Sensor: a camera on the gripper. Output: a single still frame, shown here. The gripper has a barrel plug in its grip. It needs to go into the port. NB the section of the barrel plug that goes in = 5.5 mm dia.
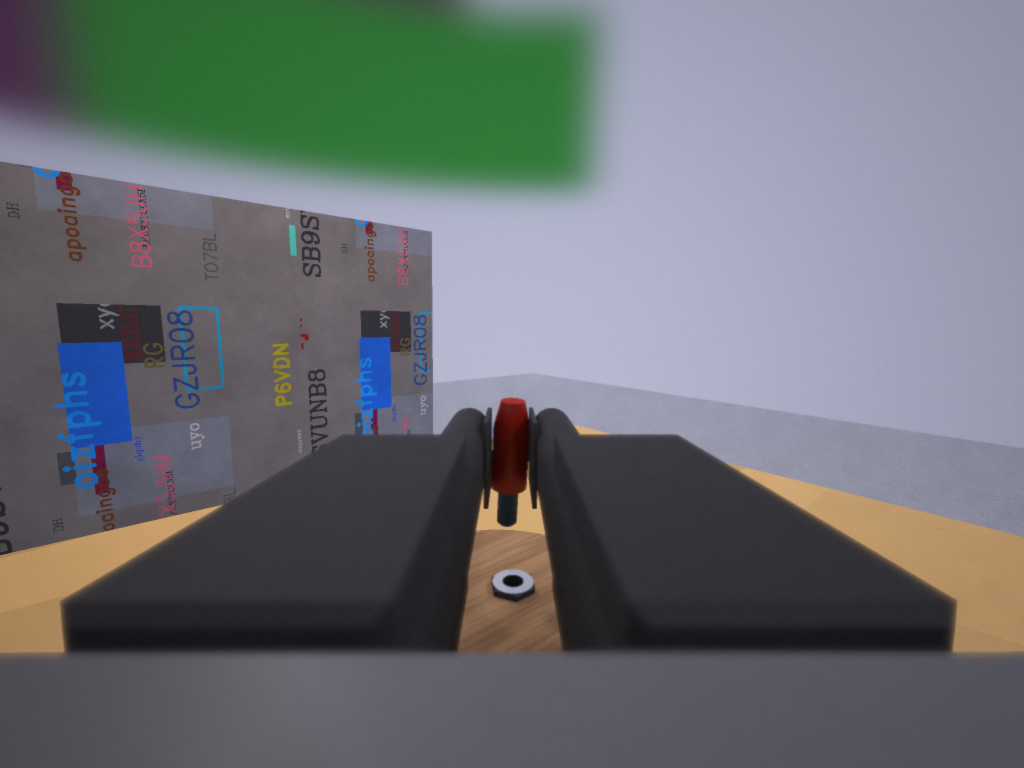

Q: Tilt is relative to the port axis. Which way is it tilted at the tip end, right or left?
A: left
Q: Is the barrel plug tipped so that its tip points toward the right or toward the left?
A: Its tip points toward the left.
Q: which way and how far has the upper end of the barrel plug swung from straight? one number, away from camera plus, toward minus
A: -4°
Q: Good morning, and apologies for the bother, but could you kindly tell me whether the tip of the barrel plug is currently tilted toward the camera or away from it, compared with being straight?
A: Away
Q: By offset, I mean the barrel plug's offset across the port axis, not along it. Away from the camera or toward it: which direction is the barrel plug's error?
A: Away from the camera.
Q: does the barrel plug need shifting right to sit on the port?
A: yes
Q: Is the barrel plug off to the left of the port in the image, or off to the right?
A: It's off to the left.
